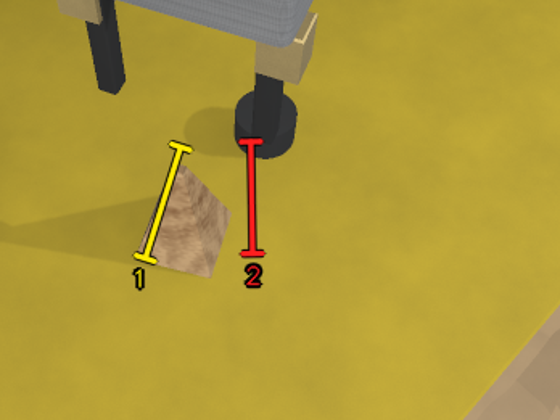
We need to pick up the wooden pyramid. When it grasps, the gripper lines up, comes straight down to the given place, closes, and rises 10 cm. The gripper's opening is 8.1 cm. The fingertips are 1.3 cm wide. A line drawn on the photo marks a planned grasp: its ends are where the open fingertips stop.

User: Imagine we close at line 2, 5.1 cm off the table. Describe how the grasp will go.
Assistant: The fingers miss it, and close on air.
